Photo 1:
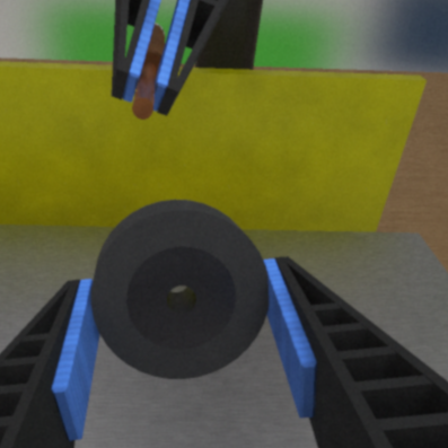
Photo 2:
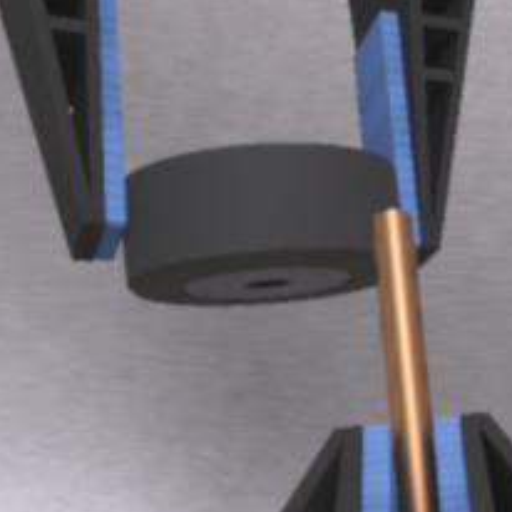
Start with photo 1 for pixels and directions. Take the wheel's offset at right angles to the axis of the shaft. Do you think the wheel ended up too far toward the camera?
No
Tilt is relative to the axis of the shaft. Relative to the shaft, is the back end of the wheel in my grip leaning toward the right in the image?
Yes
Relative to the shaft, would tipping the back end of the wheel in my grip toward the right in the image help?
No
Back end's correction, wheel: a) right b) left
b
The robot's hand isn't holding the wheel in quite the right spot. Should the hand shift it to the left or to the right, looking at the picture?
It should shift it to the left.
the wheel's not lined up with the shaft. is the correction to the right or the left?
to the left
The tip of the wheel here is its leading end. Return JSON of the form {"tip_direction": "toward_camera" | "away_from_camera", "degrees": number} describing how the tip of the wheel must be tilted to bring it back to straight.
{"tip_direction": "toward_camera", "degrees": 11}
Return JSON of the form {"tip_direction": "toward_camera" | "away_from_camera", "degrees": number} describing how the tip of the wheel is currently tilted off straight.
{"tip_direction": "away_from_camera", "degrees": 11}
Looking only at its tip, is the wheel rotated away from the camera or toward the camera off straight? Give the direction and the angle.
Away from the camera, 11°
